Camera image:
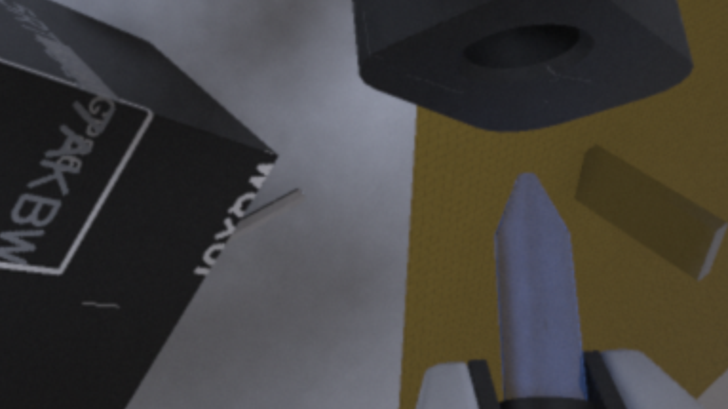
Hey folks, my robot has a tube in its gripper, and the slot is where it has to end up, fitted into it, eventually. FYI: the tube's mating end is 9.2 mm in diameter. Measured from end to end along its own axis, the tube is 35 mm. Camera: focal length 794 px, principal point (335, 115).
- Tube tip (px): (526, 176)
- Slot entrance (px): (523, 55)
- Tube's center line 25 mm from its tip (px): (542, 372)
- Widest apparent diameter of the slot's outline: 117 px
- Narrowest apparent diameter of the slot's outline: 45 px
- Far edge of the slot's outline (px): (526, 76)
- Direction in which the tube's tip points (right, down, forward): [0.04, -0.87, 0.49]
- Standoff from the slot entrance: 1.2 mm
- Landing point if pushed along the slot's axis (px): (525, 168)
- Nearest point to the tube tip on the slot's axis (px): (525, 67)
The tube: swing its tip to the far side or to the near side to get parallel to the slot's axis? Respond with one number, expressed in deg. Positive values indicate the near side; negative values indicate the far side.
10.6
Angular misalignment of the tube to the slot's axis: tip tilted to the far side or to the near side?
Far side
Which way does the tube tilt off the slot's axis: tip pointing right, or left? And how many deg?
Right, 3.9 deg
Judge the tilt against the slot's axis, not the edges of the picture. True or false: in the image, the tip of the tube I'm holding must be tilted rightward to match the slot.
False
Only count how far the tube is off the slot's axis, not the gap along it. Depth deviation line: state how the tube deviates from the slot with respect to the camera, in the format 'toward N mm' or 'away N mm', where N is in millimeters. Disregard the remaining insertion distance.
away 37.3 mm
